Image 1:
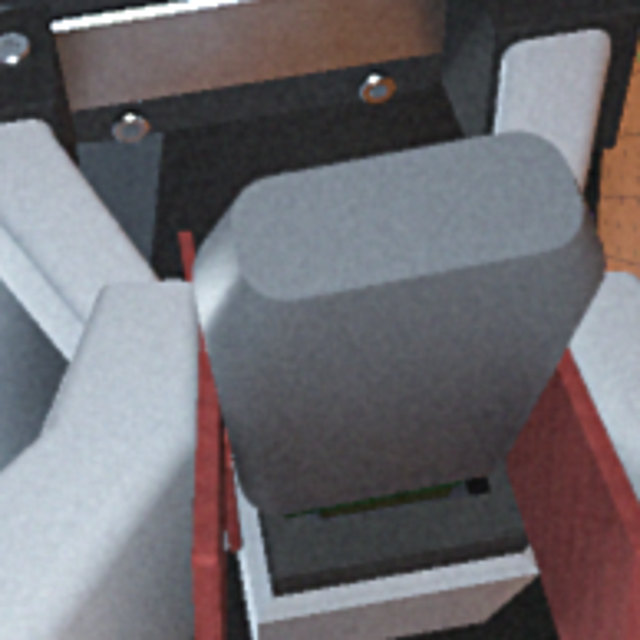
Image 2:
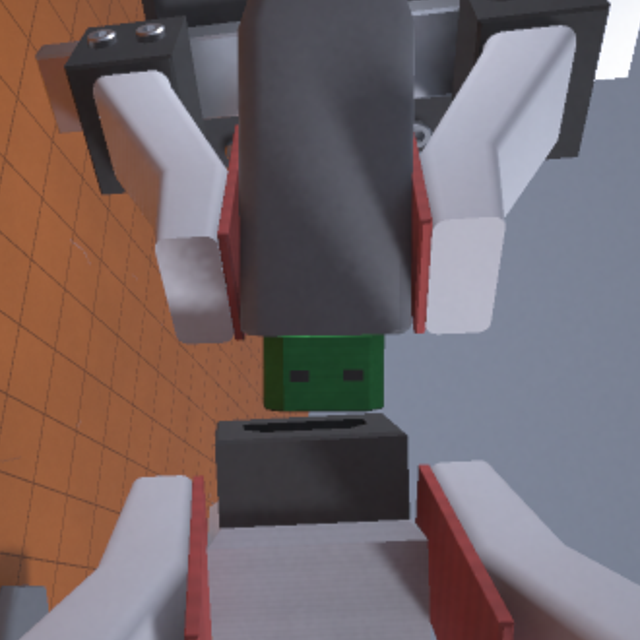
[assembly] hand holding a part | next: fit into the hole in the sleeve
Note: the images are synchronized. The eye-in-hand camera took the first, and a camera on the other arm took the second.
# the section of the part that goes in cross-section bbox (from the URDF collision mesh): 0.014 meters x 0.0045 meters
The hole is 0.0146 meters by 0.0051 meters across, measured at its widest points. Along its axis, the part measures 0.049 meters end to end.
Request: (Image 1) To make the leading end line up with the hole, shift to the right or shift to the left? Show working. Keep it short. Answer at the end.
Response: Leading end at (365, 472), hole at (392, 475)
Gap along the axis ≈ 1.9 mm
Pushed straight in, it lands at (363, 478)
Its miss has a component of 28.7 px to the left
Scale that way ≈ 12.69 px/mm
Offset = 28.7 / 12.69 = 2.3 mm
Final answer: Right

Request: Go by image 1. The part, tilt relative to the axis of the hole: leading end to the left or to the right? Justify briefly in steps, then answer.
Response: Leading end at (365, 472)
30 mm back along its center line: (384, 350)
If it were straight, that would be at (406, 346)
The difference has a component of 22.5 px to the left
At about 17.65 px/mm, that's 22.5 / 17.65 = 1.3 mm
Its rear end leans asin(1.3 / 30) = 2° that way, so its leading end points to the right
Final answer: Right
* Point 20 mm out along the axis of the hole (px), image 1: (421, 402)
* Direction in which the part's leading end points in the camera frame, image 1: [0.08, 0.51, 0.85]
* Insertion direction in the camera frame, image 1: [0.04, 0.52, 0.85]
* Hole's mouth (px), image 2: (304, 425)
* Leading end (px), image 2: (323, 408)
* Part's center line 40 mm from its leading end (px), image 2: (324, 58)
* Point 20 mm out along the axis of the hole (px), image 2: (297, 256)
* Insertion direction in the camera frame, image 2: [0.06, 0.99, 0.10]
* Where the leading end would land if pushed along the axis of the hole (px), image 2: (324, 425)
